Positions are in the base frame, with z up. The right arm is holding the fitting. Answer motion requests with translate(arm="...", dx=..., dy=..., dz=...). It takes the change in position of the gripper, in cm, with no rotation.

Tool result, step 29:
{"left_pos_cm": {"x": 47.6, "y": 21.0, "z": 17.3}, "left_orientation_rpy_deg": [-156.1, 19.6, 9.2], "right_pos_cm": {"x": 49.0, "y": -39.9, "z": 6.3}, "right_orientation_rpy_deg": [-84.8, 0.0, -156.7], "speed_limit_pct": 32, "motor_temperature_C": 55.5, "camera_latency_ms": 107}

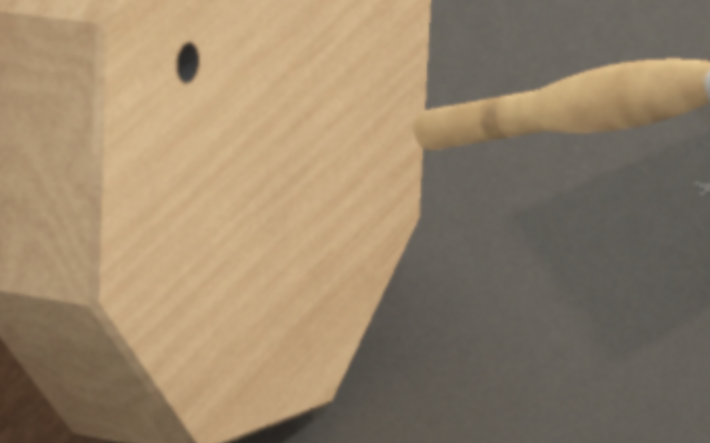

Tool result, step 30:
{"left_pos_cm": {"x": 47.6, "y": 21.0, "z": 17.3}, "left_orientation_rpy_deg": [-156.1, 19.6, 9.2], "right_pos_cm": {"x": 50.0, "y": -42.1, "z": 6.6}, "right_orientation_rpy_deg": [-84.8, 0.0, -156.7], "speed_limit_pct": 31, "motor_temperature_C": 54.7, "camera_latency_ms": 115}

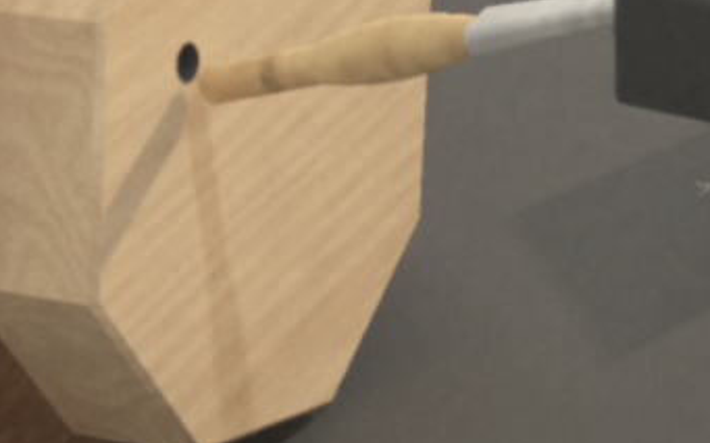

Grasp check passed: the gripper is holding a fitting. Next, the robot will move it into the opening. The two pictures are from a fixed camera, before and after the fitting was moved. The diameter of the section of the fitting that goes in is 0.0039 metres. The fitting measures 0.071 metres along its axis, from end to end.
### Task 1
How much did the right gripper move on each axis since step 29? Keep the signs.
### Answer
{"x": 1.0, "y": -2.2, "z": 0.3}

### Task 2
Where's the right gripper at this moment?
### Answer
{"x": 50.0, "y": -42.1, "z": 6.6}
